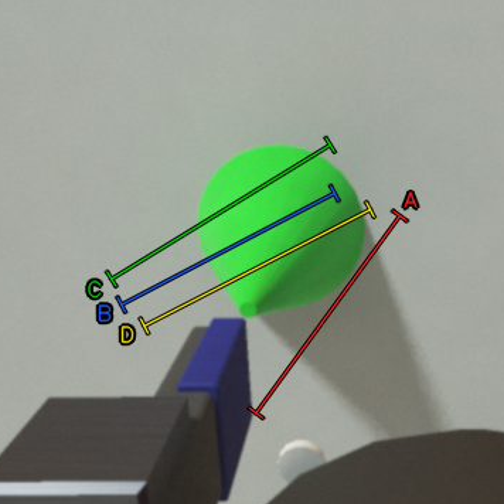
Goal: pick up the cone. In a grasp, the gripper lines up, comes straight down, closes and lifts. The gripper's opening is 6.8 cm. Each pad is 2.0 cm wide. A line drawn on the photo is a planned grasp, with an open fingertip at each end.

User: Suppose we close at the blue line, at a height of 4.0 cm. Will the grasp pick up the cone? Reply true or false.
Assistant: true
